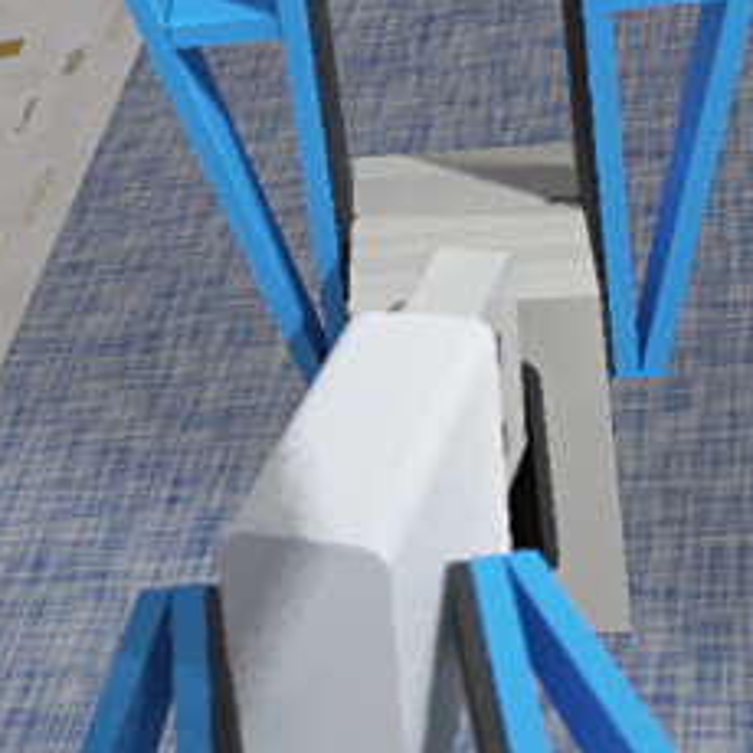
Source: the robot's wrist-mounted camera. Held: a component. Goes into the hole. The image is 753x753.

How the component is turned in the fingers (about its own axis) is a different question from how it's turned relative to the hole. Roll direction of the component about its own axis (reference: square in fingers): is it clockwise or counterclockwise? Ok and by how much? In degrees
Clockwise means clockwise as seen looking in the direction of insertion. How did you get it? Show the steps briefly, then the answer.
Across its leading end, its midline runs from (441, 343) to (520, 349)
Square in the fingers, that would run from (441, 344) to (520, 348)
So it's rolled about 2° clockwise
Answer: Clockwise, 2°
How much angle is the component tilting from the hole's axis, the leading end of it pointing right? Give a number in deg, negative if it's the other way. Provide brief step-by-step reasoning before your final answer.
Leading end at (480, 346)
30 mm back along its center line: (340, 650)
If it were straight, that would be at (505, 665)
The difference has a component of 164.3 px left
At about 22.67 px/mm, that's 164.3 / 22.67 = 7.2 mm
Its tail end leans asin(7.2 / 30) = 14° that way, so its leading end points right
Answer: 14
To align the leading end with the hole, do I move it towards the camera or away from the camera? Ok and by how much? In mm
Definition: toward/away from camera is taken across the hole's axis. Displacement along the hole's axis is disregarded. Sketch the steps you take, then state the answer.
Leading end at (480, 346), hole at (491, 472)
Gap along the axis ≈ 2.8 mm
Pushed straight in, it lands at (479, 324)
Its miss has a component of 149.0 px towards the camera
Scale that way ≈ 15.57 px/mm
Offset = 149.0 / 15.57 = 9.6 mm
Answer: Away, 9.6 mm
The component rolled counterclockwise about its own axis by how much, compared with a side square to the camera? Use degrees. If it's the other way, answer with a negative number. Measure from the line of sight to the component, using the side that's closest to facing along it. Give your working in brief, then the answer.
Across its leading end, its midline runs from (441, 343) to (520, 349)
Square to the camera, that would run from (444, 328) to (517, 364)
So it's rolled about 25° counterclockwise
Answer: 25
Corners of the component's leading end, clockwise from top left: (434, 245), (514, 251), (526, 446), (448, 438)
